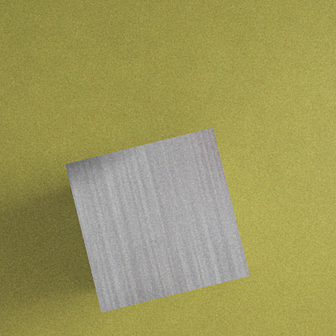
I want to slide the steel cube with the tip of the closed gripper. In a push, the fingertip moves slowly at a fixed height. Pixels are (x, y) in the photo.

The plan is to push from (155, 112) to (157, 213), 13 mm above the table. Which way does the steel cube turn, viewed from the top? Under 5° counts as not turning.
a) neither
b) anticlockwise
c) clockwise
a

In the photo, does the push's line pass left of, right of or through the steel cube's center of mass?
Through it

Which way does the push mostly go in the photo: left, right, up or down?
down
